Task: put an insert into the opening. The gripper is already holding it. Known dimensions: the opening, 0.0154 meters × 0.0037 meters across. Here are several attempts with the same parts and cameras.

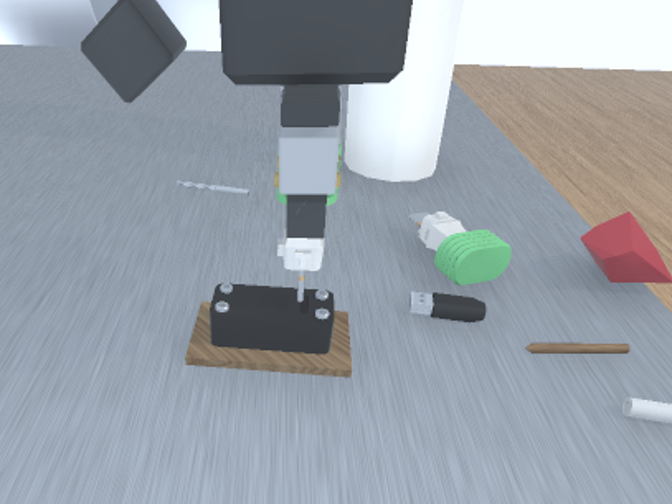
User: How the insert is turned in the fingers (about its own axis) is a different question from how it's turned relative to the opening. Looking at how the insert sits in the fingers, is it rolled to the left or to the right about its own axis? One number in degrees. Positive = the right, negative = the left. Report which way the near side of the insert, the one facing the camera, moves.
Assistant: 0.0
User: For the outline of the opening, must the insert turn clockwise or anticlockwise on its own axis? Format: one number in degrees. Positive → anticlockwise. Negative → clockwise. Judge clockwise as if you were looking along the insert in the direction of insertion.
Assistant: 0.0
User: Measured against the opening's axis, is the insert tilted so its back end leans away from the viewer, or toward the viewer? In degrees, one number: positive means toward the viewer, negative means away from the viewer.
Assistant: 0.0
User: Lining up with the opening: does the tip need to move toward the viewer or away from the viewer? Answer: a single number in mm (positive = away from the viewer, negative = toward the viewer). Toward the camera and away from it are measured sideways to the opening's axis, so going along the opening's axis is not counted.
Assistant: -0.2
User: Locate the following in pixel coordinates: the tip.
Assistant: (300, 293)
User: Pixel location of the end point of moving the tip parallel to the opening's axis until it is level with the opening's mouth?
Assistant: (299, 303)

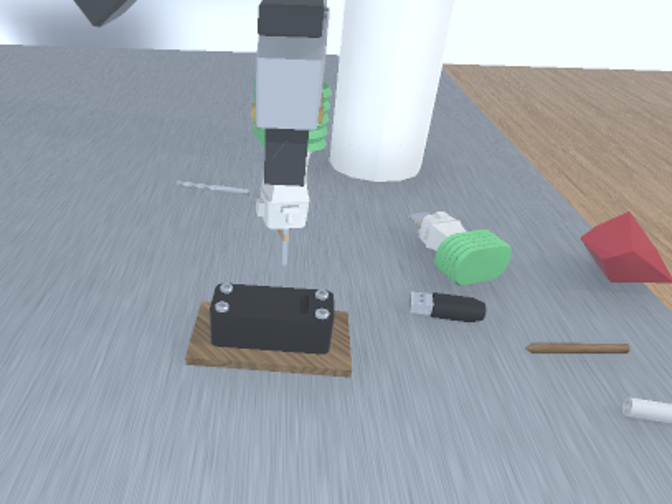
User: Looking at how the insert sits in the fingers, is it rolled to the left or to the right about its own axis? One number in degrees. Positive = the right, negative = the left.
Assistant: 15.8
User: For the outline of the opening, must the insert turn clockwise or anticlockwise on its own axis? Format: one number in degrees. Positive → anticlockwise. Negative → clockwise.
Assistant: -15.8
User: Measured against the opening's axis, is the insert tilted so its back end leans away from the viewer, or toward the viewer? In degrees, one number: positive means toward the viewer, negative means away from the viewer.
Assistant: -2.2
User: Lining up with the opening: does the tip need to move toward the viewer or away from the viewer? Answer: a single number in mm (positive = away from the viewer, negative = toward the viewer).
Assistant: 4.1
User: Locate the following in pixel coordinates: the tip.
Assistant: (280, 257)
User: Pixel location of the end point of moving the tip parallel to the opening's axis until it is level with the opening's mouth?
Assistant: (277, 307)

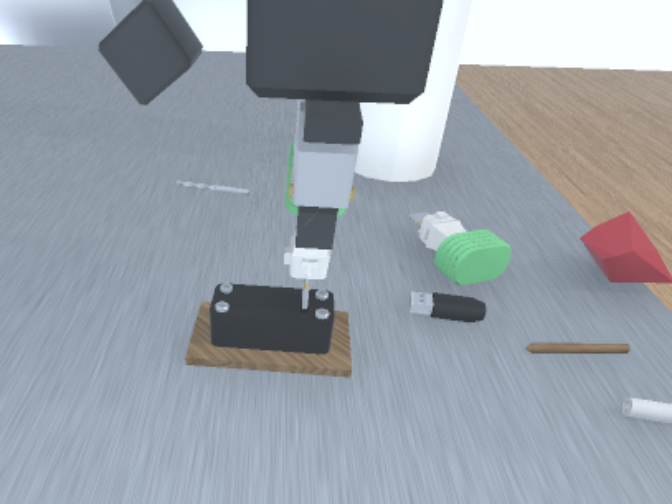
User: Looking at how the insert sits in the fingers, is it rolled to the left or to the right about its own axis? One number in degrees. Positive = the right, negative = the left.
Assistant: 0.0
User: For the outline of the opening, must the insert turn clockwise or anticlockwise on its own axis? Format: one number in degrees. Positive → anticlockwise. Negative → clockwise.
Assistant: 0.0
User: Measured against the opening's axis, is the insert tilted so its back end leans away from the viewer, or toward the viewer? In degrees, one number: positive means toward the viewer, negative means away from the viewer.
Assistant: 0.0
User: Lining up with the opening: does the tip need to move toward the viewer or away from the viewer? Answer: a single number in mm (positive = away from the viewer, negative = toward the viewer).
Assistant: 0.0
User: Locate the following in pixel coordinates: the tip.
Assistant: (304, 300)
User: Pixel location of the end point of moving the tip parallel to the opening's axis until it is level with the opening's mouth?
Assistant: (304, 303)

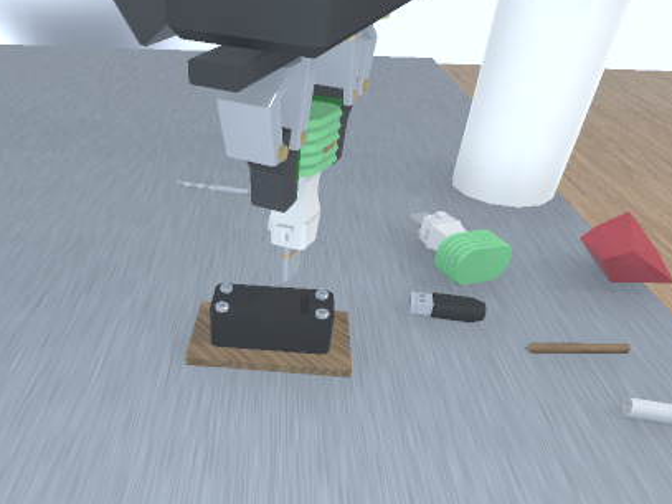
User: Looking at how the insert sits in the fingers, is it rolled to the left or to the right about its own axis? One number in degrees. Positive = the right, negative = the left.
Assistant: 0.1
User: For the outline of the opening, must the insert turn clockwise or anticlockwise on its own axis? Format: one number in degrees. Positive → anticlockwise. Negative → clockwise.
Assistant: 21.9
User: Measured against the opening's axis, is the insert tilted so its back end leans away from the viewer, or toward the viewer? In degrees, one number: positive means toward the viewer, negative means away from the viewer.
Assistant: -3.4
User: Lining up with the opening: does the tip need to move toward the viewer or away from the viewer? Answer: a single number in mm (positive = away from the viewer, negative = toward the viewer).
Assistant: -0.1
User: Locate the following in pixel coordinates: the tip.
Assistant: (290, 275)
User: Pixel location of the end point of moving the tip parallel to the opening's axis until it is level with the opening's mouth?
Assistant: (288, 302)

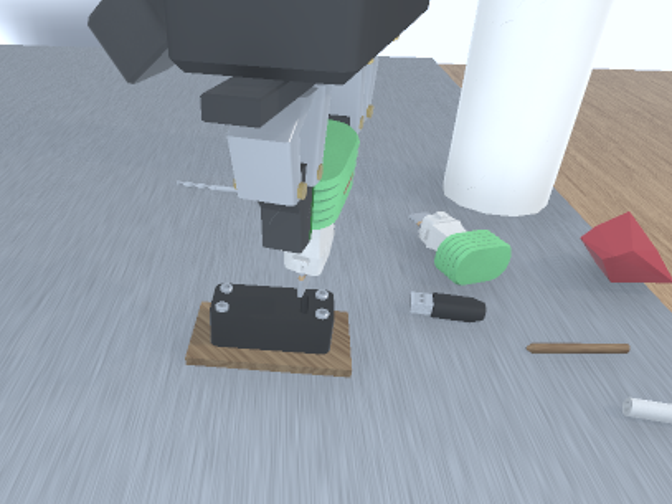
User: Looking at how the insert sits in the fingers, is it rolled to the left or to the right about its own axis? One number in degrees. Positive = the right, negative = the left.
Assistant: 1.7
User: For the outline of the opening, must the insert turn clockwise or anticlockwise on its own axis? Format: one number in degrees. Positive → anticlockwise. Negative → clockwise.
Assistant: 16.2
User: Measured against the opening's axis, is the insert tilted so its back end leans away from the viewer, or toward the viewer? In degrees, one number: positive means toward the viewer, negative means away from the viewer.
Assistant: 15.9
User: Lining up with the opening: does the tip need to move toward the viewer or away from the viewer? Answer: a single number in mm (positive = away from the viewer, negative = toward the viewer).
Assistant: 5.2
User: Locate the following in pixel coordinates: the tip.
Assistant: (304, 286)
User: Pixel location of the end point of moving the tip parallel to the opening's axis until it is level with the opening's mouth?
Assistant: (301, 310)

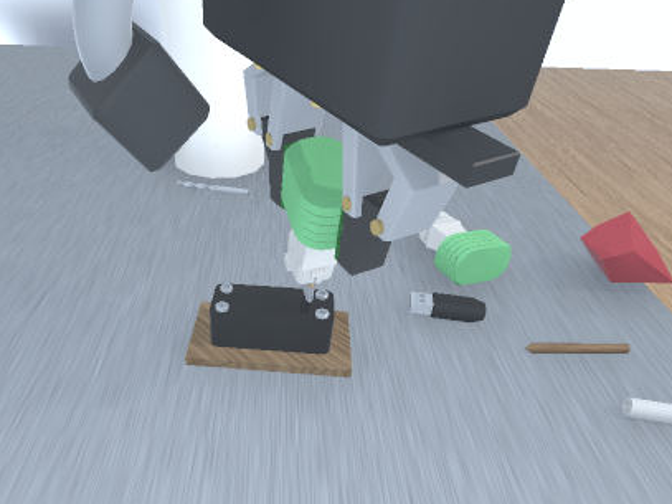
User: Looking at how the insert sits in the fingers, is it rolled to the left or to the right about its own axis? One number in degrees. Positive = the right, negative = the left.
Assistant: -14.2
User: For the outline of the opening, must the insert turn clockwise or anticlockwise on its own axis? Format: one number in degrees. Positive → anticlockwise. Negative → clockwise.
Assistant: -19.0
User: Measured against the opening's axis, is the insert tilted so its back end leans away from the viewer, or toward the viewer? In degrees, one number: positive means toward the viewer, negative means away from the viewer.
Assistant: 21.1
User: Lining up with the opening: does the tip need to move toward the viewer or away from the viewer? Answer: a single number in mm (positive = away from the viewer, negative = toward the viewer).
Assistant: 0.1
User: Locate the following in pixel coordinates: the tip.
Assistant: (305, 290)
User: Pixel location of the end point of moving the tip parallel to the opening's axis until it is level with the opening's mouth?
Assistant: (304, 304)

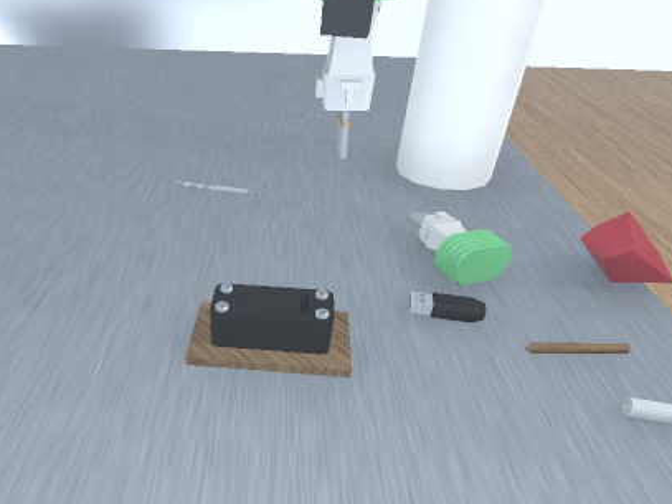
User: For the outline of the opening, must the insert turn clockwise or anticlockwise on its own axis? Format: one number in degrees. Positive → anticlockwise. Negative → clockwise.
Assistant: -2.3
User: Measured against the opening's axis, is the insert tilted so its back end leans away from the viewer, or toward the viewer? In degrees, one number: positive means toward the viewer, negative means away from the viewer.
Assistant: -1.3
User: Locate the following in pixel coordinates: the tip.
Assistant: (341, 152)
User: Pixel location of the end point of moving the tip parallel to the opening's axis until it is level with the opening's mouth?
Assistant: (321, 305)

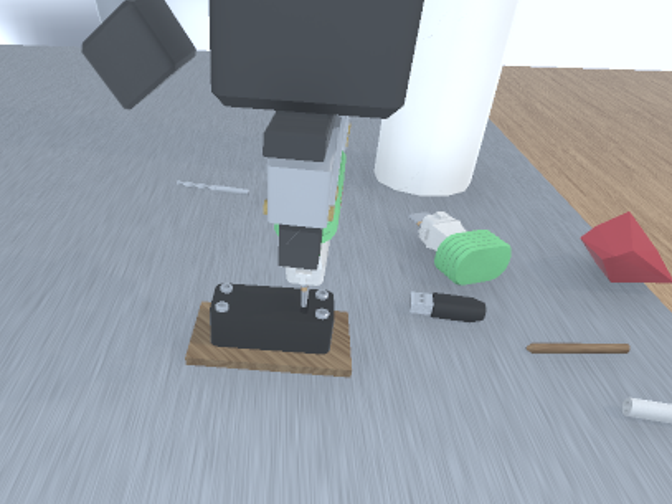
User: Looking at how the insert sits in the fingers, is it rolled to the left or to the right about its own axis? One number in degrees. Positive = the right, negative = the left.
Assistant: -0.2
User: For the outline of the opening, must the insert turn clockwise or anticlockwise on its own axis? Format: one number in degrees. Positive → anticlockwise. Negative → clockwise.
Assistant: 5.9
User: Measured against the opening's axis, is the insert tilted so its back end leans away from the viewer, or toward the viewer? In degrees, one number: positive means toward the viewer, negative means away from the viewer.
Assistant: 16.5
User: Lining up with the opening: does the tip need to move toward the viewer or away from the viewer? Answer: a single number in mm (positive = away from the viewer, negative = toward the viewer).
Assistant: -0.2
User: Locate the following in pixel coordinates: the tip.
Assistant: (305, 295)
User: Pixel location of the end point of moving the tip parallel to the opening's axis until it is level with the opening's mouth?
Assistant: (304, 303)
